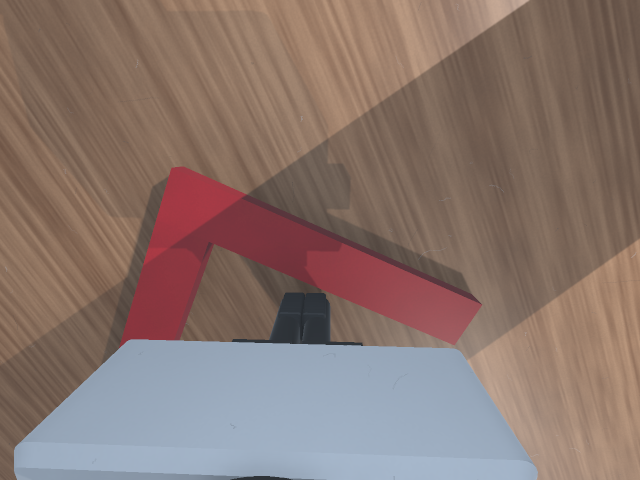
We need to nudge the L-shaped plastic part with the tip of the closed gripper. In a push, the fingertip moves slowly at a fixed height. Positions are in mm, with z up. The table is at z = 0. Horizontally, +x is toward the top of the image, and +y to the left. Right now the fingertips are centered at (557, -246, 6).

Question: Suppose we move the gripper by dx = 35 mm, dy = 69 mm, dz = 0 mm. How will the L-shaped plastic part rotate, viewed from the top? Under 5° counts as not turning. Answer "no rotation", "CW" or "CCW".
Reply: no rotation

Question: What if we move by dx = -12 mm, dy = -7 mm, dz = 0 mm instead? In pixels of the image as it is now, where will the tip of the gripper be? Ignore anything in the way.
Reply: (320, 332)

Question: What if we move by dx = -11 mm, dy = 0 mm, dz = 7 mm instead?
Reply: (304, 339)

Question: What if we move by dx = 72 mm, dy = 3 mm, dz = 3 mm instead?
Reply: (295, 155)

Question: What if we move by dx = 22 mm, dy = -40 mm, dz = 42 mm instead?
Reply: (421, 320)
